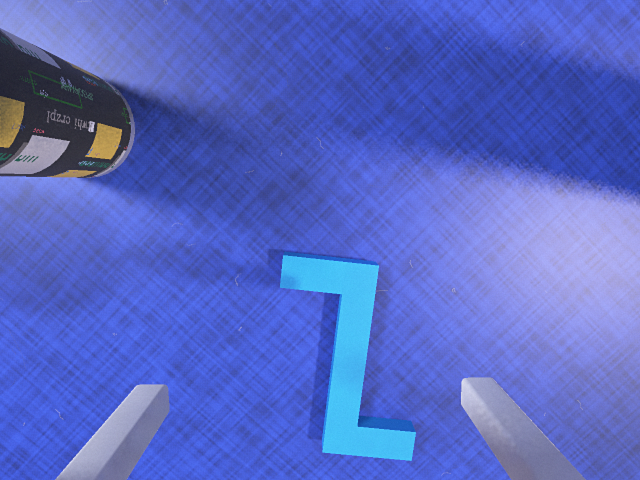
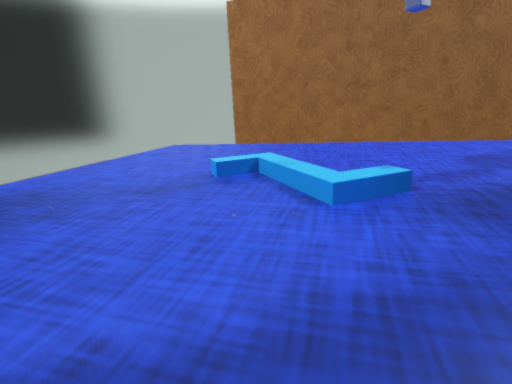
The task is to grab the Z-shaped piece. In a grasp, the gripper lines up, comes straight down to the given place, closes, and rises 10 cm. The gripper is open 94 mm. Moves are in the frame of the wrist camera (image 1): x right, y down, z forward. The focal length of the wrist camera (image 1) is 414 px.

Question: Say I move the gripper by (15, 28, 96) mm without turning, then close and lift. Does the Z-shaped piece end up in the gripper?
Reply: Yes
